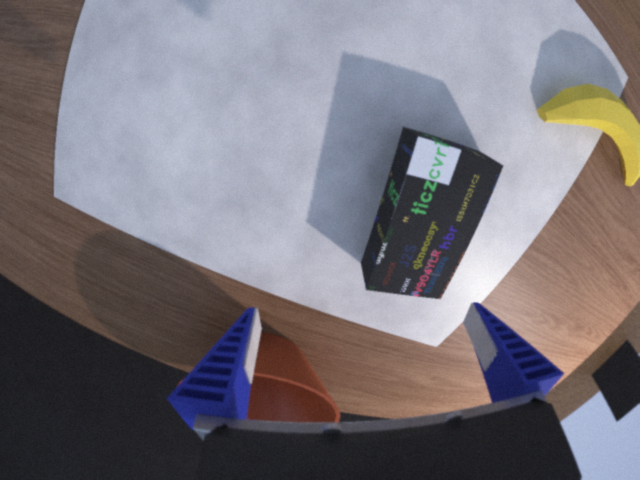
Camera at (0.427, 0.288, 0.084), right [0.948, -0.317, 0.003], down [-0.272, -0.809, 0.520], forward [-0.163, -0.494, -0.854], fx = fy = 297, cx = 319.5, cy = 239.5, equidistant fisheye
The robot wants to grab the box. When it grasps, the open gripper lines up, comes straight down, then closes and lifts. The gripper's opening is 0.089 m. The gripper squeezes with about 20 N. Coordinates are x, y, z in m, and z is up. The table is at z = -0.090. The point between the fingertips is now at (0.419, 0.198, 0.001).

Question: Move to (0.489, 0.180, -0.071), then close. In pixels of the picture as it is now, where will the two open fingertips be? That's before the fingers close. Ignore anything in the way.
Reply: (399, 223) and (516, 225)

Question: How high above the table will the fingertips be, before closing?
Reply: 0.019 m

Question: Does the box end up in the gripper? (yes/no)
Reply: no
